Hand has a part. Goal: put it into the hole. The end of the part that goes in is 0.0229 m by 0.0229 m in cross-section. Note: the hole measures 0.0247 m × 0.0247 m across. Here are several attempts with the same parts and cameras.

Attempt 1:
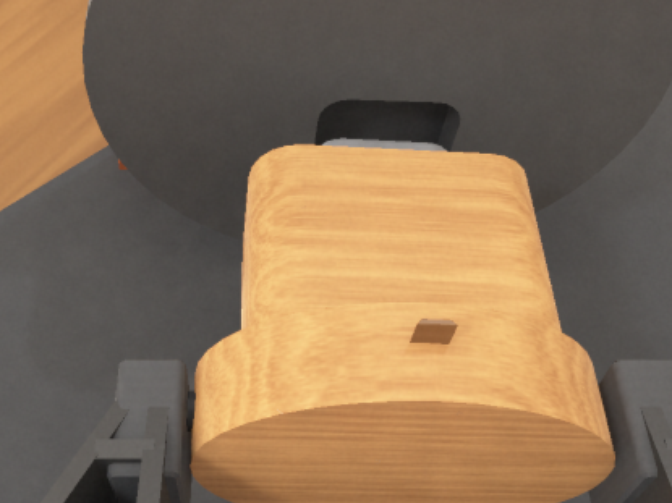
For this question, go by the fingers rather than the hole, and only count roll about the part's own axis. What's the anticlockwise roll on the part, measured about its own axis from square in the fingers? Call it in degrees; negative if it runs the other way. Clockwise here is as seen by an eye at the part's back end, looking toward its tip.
-4

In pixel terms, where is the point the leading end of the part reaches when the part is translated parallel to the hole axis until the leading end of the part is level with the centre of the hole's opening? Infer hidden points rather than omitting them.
[369, 141]

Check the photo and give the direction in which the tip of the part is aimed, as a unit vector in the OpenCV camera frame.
[0.00, -0.82, 0.57]

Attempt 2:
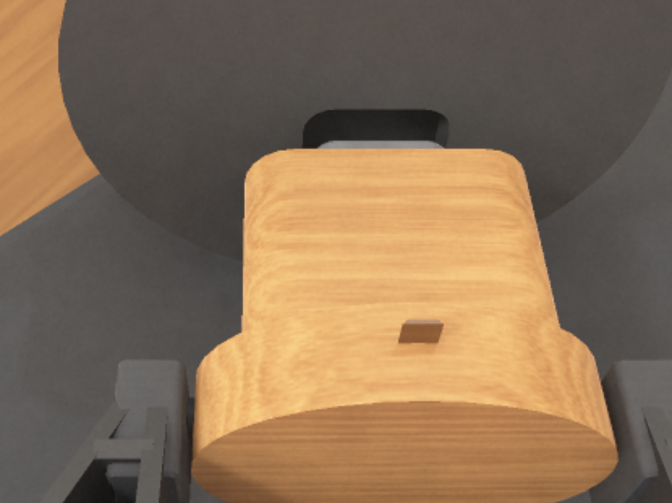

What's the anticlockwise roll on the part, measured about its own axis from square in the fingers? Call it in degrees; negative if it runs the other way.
0

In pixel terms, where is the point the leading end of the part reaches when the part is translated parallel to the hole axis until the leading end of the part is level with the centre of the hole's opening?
[372, 161]

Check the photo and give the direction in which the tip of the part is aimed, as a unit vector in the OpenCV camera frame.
[0.00, -0.82, 0.57]
